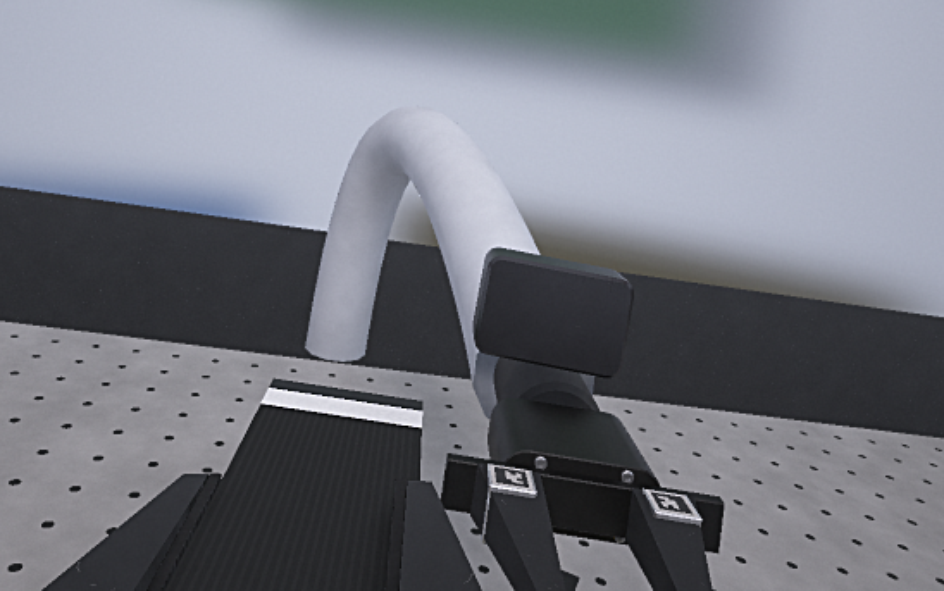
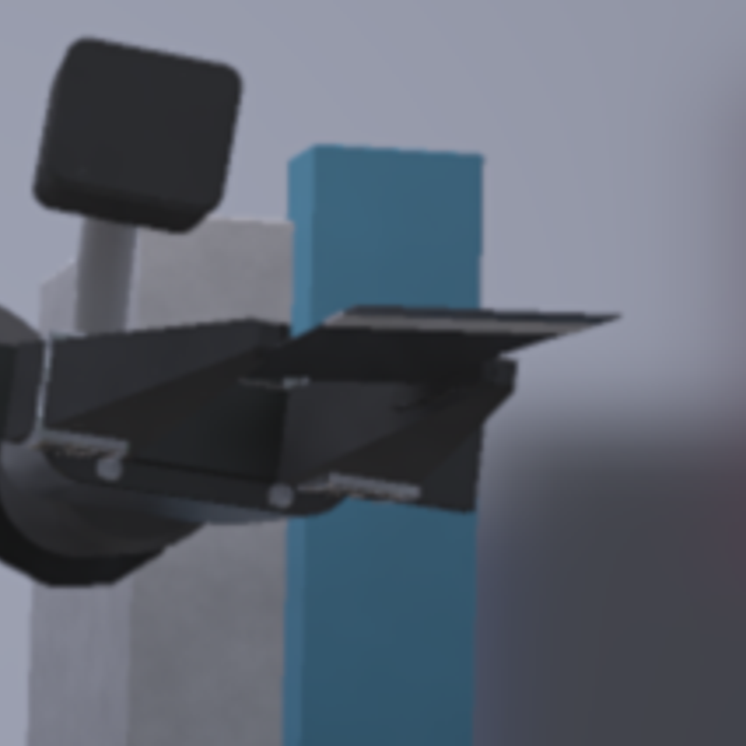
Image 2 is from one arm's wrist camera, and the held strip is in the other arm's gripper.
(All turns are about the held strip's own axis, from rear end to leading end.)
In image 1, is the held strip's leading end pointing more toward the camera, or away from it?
away
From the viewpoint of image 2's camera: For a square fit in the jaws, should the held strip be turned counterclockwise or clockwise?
clockwise
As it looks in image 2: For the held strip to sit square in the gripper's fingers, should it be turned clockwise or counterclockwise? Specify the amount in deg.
clockwise, 7°
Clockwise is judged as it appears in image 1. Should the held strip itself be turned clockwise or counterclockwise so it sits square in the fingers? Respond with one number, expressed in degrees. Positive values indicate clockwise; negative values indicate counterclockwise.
-7
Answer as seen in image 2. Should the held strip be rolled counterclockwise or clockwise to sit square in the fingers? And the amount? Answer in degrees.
clockwise, 7°
